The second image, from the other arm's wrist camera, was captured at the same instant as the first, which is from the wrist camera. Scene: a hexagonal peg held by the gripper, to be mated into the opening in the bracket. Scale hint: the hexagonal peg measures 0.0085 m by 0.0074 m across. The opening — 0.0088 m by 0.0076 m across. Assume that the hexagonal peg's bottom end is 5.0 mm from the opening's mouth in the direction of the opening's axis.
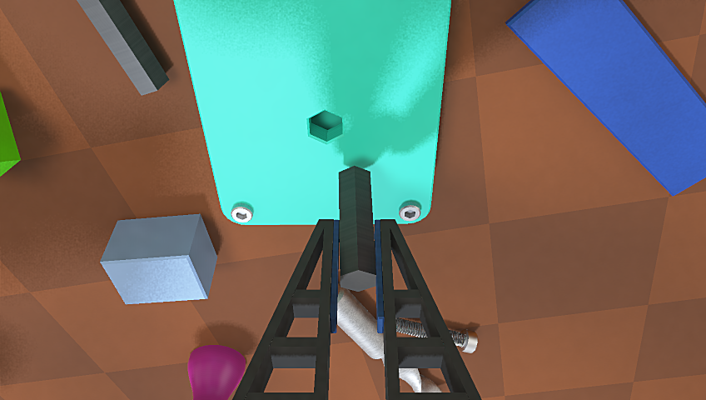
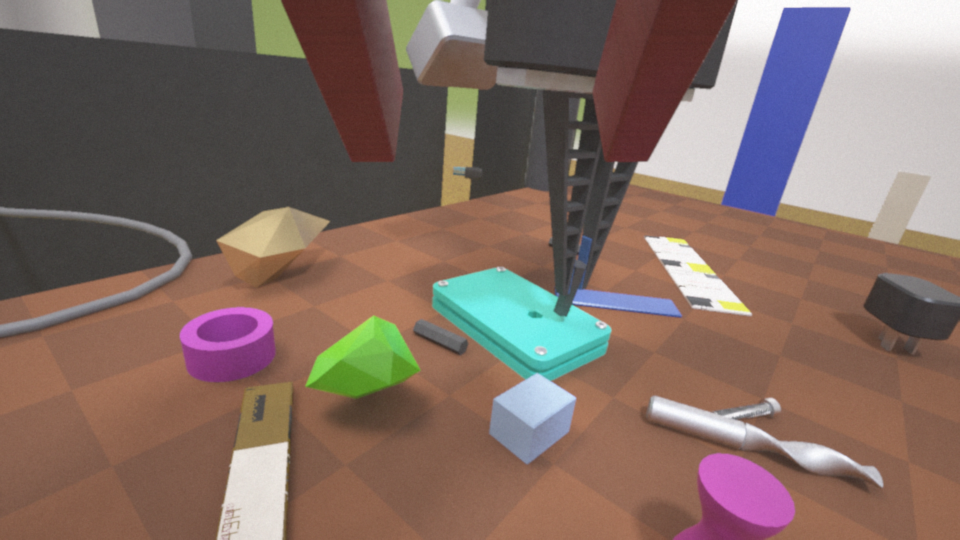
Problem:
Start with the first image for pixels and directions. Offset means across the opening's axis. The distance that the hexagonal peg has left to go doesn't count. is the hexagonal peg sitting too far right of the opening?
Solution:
yes
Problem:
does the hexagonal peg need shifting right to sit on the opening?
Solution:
no
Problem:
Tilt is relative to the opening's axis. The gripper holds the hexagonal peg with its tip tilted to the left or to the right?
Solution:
The tip is tilted to the left.
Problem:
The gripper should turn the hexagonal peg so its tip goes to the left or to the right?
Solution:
So the tip goes to the right.
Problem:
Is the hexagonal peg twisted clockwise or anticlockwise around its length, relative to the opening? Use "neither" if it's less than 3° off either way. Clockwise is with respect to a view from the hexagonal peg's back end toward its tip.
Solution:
neither
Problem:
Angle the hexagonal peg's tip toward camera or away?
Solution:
away
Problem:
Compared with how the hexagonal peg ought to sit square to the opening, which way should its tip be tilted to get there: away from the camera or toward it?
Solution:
Away from the camera
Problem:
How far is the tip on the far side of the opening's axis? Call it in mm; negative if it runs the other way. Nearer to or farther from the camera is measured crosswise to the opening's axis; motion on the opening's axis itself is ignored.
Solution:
10.5
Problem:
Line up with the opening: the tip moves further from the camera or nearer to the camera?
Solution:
Nearer
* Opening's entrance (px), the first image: (325, 127)
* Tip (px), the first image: (354, 177)
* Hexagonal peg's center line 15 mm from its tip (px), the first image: (356, 229)
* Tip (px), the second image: (561, 312)
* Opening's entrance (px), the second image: (535, 314)
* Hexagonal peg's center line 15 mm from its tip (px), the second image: (570, 287)
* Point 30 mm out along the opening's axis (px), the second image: (543, 260)
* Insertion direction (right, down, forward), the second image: [-0.09, 0.91, 0.40]
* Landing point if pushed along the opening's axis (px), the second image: (559, 320)
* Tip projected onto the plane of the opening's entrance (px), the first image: (354, 164)
